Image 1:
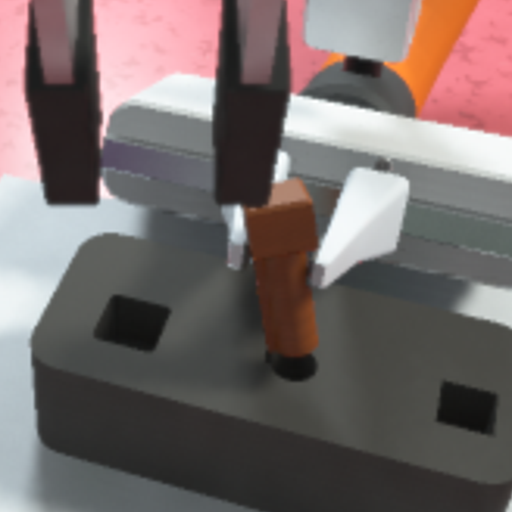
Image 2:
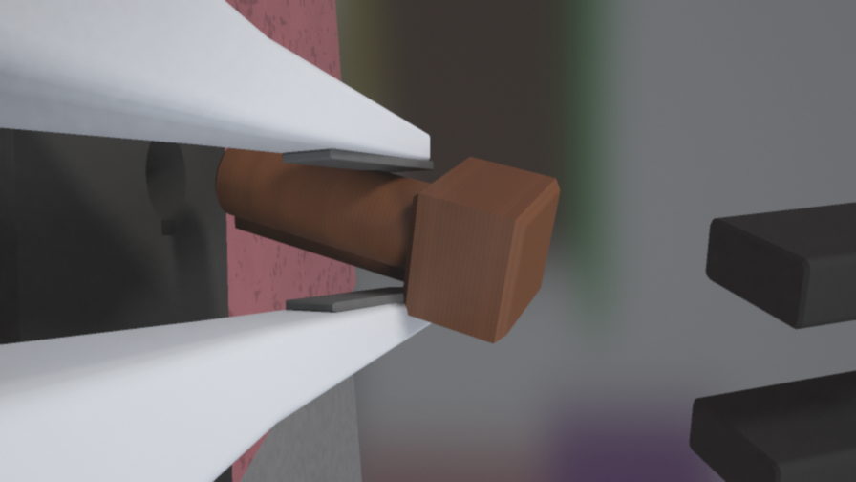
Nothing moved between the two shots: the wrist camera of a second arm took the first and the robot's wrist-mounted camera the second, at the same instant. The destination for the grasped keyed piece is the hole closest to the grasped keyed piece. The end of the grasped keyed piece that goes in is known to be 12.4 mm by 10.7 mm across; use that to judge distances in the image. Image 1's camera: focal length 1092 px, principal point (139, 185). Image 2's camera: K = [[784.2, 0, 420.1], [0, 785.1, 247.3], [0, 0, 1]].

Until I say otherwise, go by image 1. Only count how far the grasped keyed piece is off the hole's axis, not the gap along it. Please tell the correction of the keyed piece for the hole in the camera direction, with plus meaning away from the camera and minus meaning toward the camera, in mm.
+2 mm
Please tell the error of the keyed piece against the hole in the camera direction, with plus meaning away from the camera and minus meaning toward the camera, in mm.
-2 mm
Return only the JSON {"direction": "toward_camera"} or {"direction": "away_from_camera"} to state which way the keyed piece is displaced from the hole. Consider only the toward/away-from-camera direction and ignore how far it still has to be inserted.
{"direction": "toward_camera"}
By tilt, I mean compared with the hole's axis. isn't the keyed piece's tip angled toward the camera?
yes
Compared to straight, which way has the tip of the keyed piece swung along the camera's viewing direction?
Toward the camera
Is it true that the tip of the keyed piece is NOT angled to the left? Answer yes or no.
yes
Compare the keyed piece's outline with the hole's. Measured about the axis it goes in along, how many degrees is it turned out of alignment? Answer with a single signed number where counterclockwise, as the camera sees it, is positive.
+22 degrees
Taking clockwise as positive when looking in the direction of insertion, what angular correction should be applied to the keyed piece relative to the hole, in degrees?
22°
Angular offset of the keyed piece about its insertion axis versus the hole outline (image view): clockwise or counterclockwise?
counterclockwise
